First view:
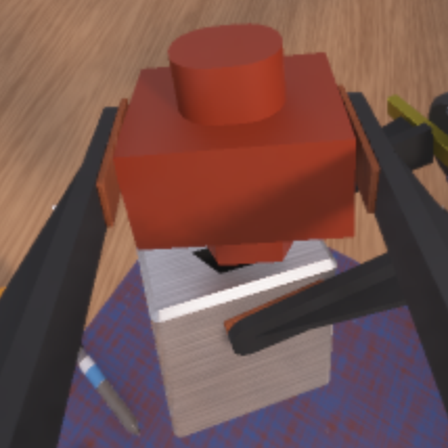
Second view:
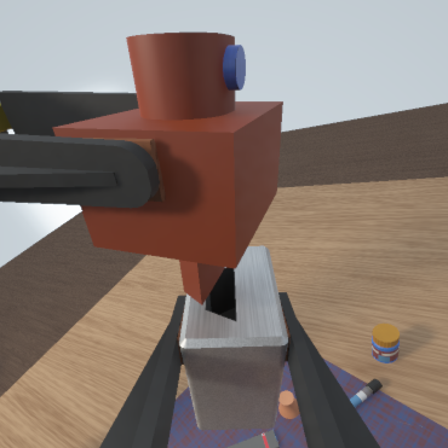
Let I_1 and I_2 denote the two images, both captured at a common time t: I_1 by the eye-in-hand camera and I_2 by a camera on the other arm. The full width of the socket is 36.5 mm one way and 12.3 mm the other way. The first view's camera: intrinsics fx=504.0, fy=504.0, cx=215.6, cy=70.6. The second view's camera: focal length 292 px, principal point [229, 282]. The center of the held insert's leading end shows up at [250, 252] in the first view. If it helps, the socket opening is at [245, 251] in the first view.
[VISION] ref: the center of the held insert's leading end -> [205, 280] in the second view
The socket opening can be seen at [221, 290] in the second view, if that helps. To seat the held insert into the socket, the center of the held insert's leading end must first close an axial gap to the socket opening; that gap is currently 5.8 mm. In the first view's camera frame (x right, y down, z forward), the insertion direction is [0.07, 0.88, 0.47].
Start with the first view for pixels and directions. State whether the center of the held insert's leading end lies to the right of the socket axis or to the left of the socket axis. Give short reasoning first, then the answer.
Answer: Tip at [250, 252], socket at [245, 251]
Gap along the axis ≈ 5.8 mm
Pushed straight in, it lands at [251, 264]
Its miss has a component of 4.7 px right
Scale that way ≈ 2.92 px/mm
Offset = 4.7 / 2.92 = 1.6 mm
=> Right
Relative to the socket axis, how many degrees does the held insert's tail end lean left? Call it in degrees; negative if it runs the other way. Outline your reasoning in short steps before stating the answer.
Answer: Tip at [250, 252]
50 mm back along its center line: [235, 129]
If it were straight, that would be at [244, 127]
The difference has a component of 9.0 px left
At about 3.51 px/mm, that's 9.0 / 3.51 = 2.6 mm
Its tail end leans asin(2.6 / 50) = 3° that way, so its tip points right
=> 3
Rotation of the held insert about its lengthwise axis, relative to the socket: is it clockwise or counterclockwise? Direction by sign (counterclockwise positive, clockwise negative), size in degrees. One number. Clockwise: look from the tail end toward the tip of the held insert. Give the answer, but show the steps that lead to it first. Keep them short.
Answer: Across its tip, its midline runs from [206, 254] to [295, 249]
Matched to the socket, that would run from [208, 266] to [291, 238]
So it's rolled about 19° clockwise
=> -19
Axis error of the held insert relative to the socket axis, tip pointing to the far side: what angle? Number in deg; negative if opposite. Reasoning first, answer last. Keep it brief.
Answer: Tip at [250, 252]
50 mm back along its center line: [235, 129]
If it were straight, that would be at [244, 127]
The difference has a component of 1.4 px to the near side
At about 2.01 px/mm, that's 1.4 / 2.01 = 0.7 mm
Its tail end leans asin(0.7 / 50) = 1° that way, so its tip points to the far side
=> 1
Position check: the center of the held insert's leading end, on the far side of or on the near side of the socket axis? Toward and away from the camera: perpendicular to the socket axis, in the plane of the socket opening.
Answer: Near side
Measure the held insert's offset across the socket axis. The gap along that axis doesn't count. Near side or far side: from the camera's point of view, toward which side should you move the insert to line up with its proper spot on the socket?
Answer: Far side
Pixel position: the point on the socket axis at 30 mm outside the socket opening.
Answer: [242, 184]
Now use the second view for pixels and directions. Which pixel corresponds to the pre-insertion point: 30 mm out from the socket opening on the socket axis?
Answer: [217, 228]
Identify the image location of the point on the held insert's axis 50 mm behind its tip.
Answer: [193, 151]
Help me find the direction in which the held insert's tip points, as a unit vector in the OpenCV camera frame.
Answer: [0.03, 0.80, 0.60]
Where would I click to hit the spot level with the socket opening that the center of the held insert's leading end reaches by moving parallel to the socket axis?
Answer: [207, 290]
